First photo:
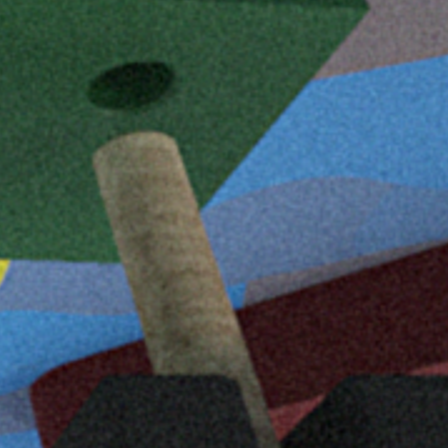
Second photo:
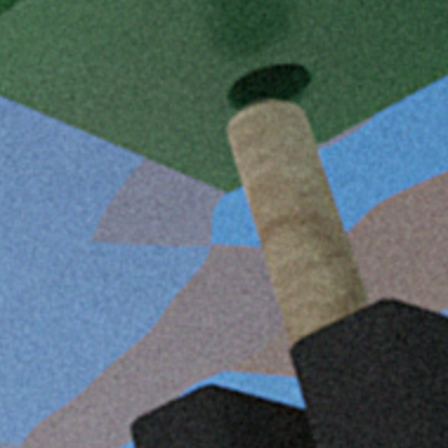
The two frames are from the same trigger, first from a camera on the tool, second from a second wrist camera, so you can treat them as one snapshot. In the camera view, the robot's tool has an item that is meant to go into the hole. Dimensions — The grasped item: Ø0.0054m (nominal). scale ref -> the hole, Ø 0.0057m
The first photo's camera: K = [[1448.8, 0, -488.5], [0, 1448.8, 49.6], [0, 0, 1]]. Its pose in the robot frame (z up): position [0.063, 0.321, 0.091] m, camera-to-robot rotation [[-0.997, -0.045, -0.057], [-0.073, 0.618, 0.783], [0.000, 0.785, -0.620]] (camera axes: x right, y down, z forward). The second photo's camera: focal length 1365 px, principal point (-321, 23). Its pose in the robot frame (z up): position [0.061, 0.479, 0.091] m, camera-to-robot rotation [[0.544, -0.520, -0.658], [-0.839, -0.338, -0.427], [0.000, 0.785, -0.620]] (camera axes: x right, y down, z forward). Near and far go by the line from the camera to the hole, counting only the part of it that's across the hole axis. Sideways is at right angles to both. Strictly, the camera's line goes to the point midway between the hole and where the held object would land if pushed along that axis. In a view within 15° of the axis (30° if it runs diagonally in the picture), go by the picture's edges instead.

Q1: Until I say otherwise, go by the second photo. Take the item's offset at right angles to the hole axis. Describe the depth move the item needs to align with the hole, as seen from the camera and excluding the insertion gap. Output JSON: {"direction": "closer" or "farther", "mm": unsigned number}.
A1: {"direction": "farther", "mm": 1.9}

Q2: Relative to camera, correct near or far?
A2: Far

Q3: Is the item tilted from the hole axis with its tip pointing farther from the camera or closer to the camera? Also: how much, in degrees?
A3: 0°

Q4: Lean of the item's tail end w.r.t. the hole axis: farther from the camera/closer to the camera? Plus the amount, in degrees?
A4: 0°

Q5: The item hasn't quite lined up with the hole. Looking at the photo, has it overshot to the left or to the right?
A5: It has overshot to the left.

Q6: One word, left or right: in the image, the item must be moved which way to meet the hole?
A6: right
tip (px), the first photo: (130, 144)
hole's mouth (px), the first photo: (131, 89)
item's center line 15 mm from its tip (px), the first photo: (194, 344)
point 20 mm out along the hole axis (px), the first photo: (220, 357)
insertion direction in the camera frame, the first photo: [0.00, -0.78, 0.62]
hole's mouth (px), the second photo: (271, 89)
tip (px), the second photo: (262, 113)
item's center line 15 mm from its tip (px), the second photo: (323, 301)
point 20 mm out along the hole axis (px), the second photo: (353, 337)
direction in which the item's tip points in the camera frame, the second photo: [0.00, -0.78, 0.62]
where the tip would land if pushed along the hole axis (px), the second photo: (251, 79)
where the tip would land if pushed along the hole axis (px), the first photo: (119, 108)

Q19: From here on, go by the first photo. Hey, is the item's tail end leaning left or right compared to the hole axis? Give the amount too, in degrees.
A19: 0°
